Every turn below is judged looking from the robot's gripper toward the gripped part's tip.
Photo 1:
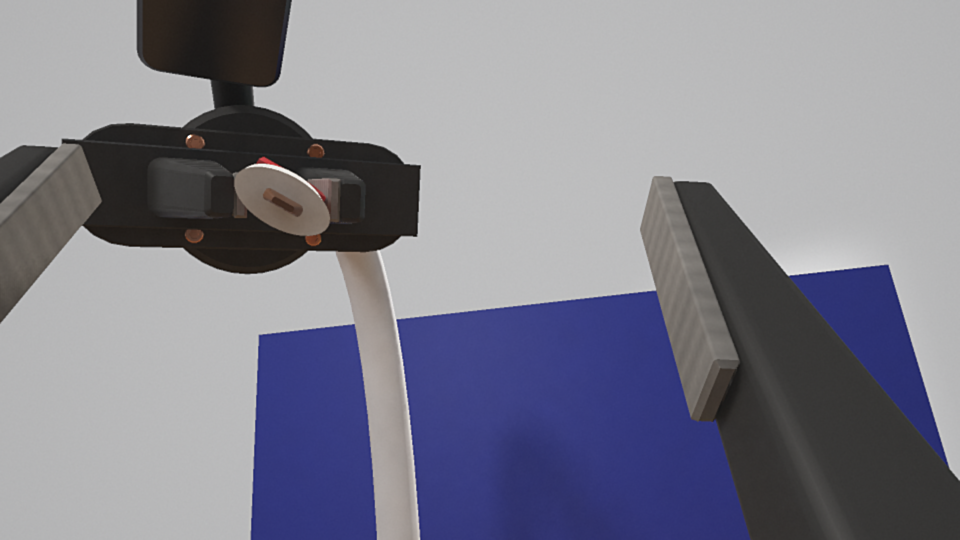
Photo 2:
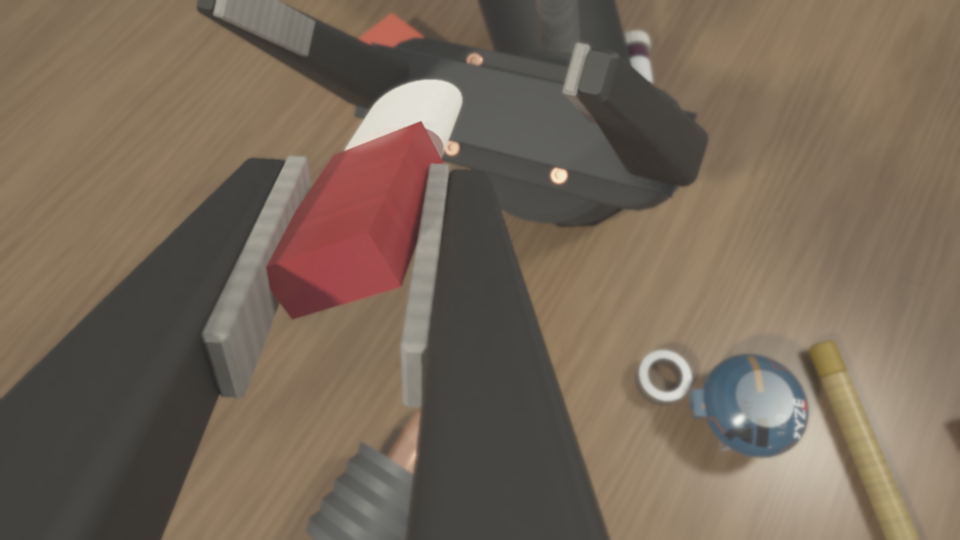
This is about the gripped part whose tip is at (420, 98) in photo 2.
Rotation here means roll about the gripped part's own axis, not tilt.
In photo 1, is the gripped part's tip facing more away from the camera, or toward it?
Toward
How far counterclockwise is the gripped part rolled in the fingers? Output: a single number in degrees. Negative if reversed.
27
